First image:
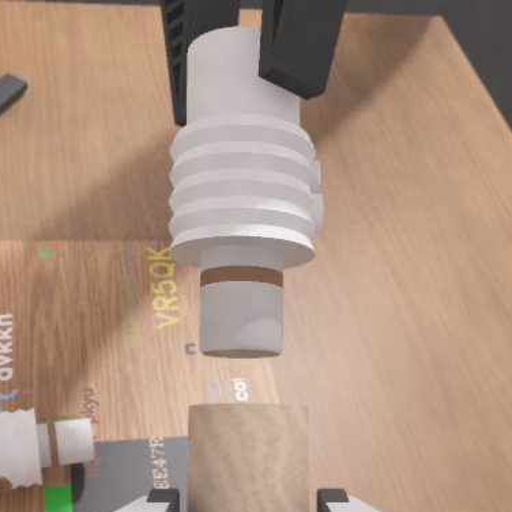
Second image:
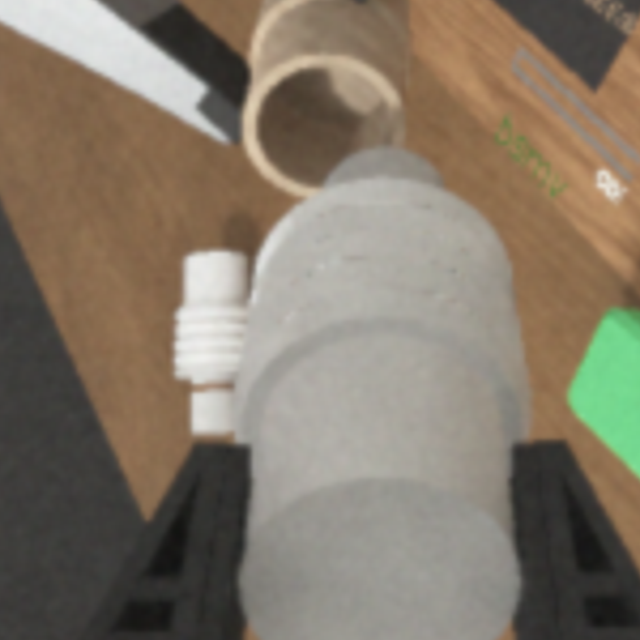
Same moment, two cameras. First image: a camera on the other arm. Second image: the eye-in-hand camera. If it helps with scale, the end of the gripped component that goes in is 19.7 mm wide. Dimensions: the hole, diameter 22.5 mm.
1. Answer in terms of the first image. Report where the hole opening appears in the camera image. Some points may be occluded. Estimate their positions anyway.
(248, 406)
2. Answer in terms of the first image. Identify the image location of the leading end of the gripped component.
(241, 354)
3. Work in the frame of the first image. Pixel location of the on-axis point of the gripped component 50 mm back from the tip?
(242, 150)
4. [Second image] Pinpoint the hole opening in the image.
(324, 128)
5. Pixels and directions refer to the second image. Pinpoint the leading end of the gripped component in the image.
(385, 201)
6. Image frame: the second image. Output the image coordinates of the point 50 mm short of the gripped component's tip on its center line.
(382, 422)
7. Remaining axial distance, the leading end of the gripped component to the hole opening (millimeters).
13.0 mm
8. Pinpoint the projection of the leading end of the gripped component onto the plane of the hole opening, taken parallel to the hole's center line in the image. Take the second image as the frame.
(385, 160)
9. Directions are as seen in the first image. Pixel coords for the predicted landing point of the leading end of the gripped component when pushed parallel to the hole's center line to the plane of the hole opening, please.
(241, 409)
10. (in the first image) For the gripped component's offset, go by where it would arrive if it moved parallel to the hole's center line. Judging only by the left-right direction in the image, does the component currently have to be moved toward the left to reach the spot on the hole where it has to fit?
No
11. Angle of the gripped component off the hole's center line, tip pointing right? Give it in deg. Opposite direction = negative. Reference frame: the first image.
0
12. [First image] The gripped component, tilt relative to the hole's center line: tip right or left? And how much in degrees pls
0°
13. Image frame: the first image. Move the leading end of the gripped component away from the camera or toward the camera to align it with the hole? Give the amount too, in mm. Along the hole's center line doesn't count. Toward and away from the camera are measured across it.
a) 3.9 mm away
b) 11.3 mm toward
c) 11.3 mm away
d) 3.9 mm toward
b
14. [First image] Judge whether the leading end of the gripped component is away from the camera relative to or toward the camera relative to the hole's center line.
away
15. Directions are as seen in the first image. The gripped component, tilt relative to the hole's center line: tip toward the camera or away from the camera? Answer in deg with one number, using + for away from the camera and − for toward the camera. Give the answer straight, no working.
0
